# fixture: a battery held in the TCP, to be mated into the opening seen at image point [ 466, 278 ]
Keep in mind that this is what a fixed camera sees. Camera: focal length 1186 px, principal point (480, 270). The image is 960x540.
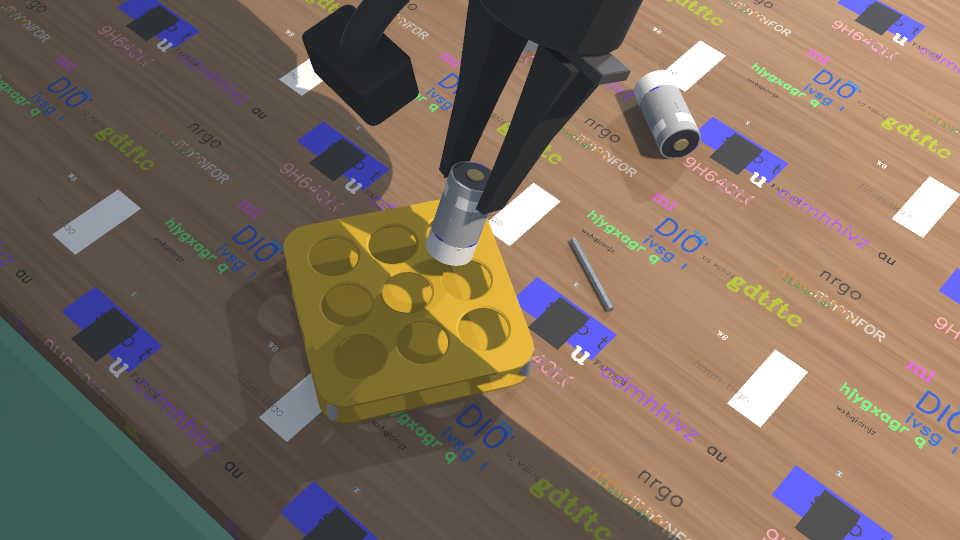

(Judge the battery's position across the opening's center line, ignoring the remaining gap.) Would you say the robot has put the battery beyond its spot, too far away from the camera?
Yes
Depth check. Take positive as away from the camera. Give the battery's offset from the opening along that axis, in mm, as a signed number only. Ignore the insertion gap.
+11
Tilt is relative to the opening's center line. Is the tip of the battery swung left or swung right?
It's swung left.
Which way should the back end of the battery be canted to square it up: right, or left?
It should be canted left.
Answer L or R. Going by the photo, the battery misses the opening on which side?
L
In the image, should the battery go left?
No
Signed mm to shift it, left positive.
-10 mm
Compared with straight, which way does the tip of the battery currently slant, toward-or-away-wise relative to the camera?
Toward the camera
